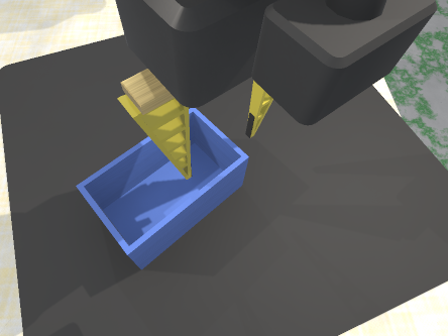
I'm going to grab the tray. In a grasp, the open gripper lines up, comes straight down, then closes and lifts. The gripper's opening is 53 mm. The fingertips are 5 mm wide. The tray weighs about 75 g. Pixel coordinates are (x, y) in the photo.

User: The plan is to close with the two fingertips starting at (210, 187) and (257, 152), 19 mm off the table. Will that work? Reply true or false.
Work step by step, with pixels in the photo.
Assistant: Way in: clear.
The fingers overlap it by 31 mm from their tips.
Width at the pads: 3 mm
Once gripped, the pads press on it head-on.
Weight: about 75 g
Center of mass: (168, 188), 57 mm horizontally from the middle of where it's gripped
The pads can hold that.
Answer: true
